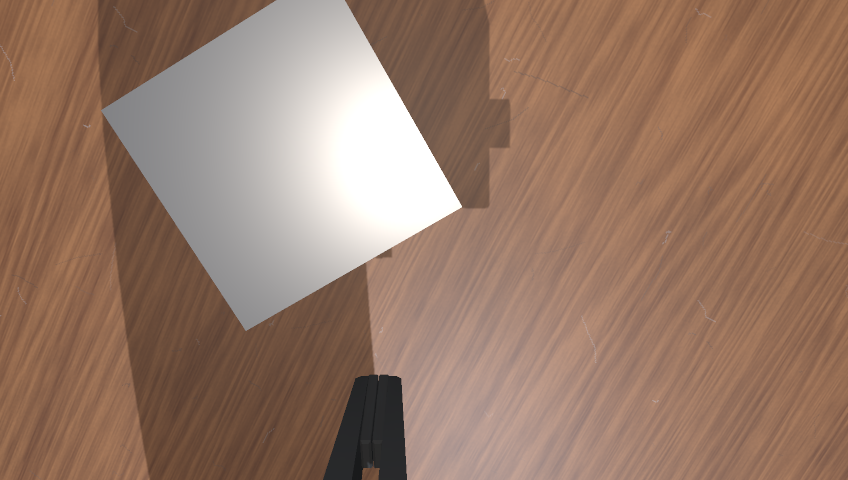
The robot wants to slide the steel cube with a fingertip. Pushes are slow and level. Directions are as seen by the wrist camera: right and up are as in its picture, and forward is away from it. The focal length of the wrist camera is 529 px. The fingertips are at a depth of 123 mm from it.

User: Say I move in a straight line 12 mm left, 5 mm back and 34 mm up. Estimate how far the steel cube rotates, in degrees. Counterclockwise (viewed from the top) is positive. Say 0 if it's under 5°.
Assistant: 0

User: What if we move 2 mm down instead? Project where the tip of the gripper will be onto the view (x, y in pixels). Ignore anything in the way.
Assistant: (379, 396)

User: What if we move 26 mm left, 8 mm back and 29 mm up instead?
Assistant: (256, 261)

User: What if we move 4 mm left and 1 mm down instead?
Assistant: (363, 388)

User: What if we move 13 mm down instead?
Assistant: (379, 442)

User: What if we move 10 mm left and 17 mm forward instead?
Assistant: (346, 368)

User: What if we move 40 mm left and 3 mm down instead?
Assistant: (209, 401)

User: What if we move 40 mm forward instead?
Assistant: (391, 350)
